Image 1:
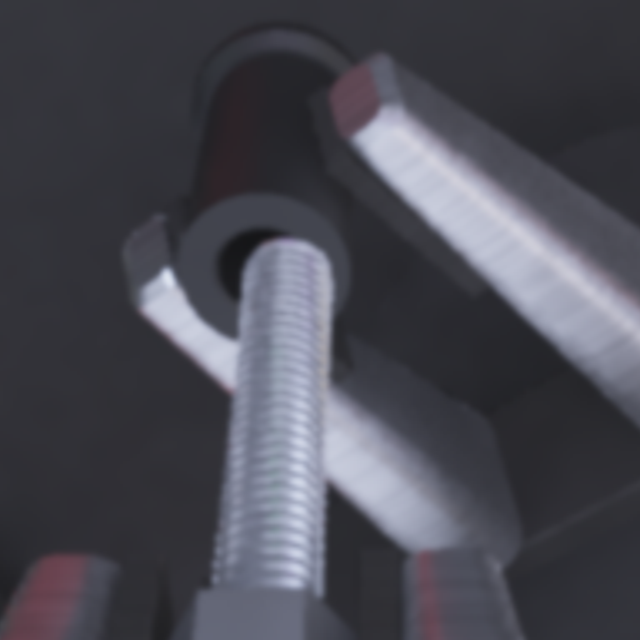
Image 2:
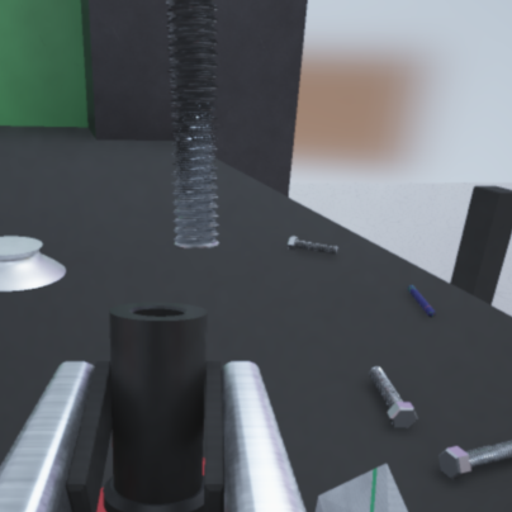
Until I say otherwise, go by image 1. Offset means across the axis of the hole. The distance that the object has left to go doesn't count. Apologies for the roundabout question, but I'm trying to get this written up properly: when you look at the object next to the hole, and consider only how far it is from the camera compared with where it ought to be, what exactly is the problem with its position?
It's too close to the camera

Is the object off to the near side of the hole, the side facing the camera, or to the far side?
near

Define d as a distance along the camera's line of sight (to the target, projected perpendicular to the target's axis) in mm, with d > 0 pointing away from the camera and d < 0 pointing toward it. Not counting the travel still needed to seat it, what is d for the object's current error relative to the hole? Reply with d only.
-5

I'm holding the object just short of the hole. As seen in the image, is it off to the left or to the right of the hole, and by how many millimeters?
To the right, 2 mm

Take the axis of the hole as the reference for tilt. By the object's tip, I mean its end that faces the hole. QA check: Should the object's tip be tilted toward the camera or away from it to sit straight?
The tip should be tilted 4° away from the camera.

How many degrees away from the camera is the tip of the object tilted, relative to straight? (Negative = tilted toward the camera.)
-4°

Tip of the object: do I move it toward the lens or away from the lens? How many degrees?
Away from the lens, 4°
